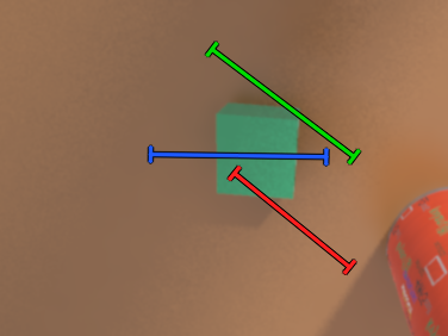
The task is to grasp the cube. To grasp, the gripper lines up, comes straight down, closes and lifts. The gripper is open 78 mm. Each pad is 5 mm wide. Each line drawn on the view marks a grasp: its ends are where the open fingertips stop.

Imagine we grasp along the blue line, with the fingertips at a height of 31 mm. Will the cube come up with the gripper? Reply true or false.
true
